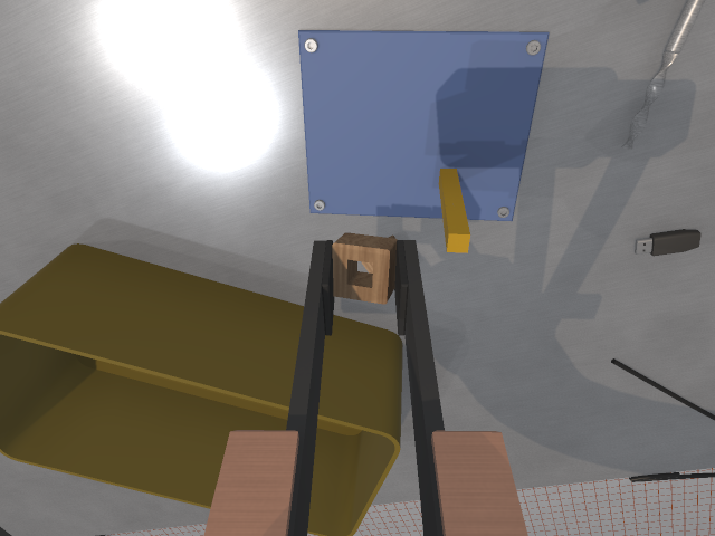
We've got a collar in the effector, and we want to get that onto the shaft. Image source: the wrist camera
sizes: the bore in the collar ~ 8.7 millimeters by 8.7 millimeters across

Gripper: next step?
Tilt the collar's back end 10° to the right and 12° further from the camera, pivoting on its leading end. Move the collar 31 mm to the right. Then push it straight on.
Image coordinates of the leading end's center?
(369, 261)
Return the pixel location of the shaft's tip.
(458, 243)
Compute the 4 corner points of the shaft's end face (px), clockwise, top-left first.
(448, 233), (470, 234), (467, 253), (446, 252)
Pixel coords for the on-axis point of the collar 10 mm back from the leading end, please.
(361, 271)
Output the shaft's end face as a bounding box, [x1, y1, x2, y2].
[446, 233, 470, 253]
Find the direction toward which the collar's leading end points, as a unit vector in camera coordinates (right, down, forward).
[0.29, -0.35, 0.89]
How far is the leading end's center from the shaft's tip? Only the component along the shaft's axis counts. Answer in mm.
12 mm
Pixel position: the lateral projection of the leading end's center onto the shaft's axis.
(461, 261)
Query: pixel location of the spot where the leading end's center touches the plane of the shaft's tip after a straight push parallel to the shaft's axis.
(372, 243)
